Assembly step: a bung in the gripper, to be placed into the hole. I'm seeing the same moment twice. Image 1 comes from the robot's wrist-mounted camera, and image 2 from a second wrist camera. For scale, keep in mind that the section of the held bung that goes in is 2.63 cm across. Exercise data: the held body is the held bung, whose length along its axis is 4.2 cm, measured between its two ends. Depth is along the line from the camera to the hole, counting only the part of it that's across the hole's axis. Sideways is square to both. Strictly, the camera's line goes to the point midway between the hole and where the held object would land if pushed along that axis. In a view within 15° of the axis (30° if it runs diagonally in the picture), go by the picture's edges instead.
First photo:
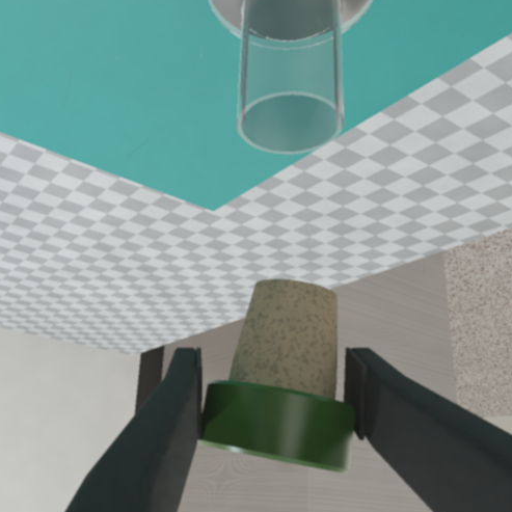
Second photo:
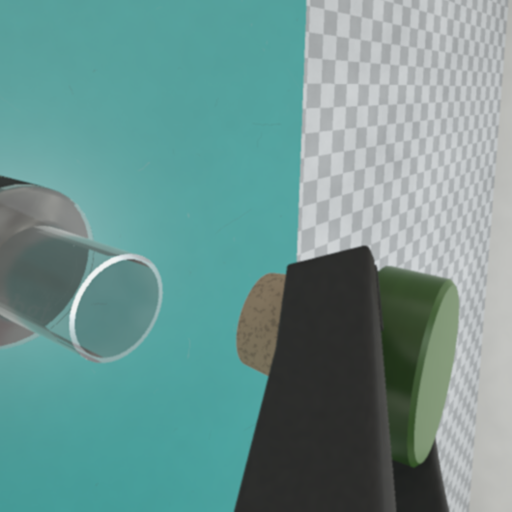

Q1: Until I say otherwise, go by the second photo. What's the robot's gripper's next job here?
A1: Tilt the bung's rear end 3 deg down in the image and 9 deg toward the camera, pivoting on its tip. Move the bung 9.6 mm down in the image and 0.6 mm toward the camera. Then slide it straight in.
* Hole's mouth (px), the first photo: (289, 125)
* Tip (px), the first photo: (295, 291)
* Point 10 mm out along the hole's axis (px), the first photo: (289, 156)
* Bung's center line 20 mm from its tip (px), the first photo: (284, 367)
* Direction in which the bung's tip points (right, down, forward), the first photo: [0.19, -0.95, 0.27]
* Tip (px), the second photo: (261, 318)
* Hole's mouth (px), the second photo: (119, 307)
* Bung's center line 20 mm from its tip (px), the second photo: (339, 341)
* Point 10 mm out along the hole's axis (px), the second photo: (143, 317)
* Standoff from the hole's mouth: 45.2 mm
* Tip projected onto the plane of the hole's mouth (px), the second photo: (137, 274)
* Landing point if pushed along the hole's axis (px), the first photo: (296, 144)
